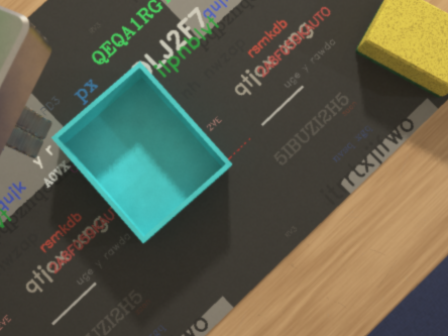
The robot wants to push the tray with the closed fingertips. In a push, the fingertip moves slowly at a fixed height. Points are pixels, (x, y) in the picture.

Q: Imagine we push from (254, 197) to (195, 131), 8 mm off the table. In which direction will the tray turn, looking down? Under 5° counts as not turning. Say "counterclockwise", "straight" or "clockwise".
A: counterclockwise
